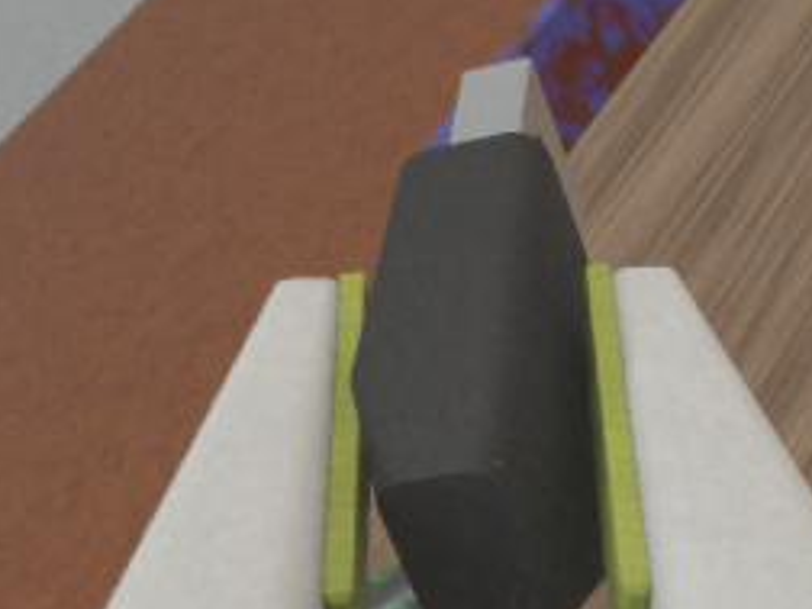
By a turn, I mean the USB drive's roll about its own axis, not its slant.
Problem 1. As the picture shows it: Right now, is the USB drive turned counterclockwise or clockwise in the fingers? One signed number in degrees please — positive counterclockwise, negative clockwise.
16.4

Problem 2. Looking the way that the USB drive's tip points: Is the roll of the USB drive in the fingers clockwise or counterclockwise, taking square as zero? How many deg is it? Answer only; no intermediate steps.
16.4 degrees counterclockwise

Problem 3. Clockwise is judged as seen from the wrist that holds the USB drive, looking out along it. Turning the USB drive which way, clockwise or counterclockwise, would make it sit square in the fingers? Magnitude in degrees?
16.4 degrees clockwise
